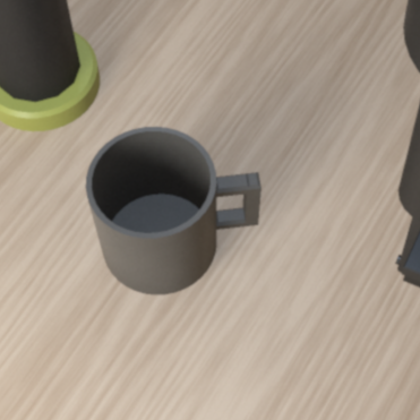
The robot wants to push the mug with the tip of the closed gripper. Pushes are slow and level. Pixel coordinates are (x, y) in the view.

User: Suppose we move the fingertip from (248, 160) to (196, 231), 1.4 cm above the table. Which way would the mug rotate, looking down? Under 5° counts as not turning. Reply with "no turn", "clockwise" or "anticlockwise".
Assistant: clockwise
